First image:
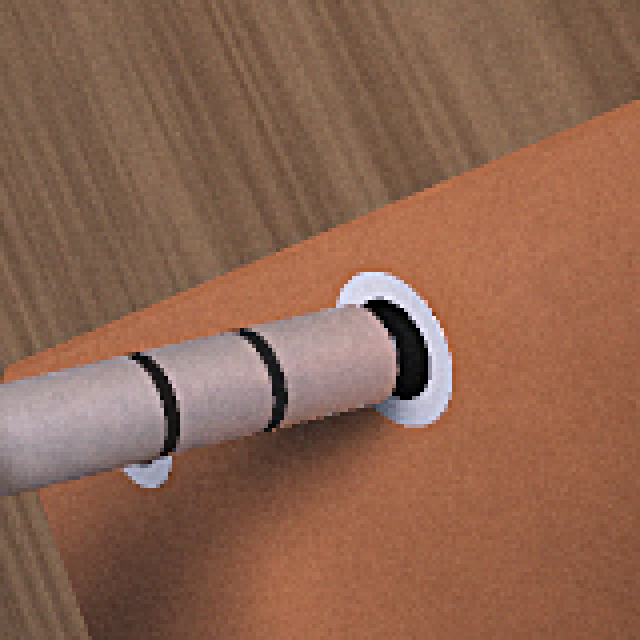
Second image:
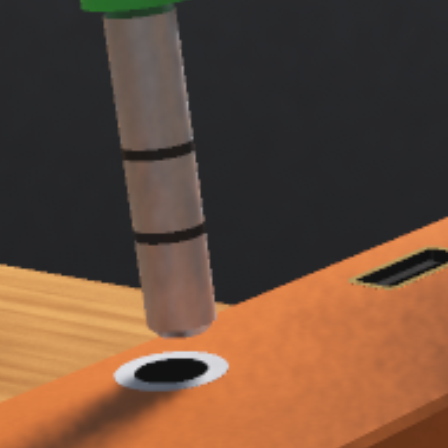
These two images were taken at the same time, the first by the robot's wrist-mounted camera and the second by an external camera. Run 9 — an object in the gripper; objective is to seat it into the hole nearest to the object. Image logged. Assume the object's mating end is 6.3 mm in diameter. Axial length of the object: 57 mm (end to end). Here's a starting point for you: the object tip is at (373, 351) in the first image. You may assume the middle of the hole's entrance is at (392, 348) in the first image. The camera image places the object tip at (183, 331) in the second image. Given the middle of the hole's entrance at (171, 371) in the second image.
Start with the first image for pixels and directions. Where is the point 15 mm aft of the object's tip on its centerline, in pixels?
(169, 399)

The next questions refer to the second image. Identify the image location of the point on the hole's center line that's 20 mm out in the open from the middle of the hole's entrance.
(150, 156)

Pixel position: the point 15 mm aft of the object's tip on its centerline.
(160, 169)

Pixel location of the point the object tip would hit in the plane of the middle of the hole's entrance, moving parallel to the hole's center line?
(186, 363)

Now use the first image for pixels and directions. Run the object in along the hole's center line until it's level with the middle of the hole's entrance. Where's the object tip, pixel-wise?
(412, 338)

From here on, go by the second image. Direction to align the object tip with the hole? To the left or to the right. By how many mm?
1.4 mm left

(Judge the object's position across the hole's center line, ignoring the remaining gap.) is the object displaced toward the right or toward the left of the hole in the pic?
toward the right

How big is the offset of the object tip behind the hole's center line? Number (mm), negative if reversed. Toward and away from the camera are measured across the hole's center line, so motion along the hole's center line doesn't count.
1.7

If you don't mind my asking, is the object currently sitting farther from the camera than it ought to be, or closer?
farther

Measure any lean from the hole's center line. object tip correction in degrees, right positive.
-2.3

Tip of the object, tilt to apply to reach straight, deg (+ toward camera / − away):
-3.1°
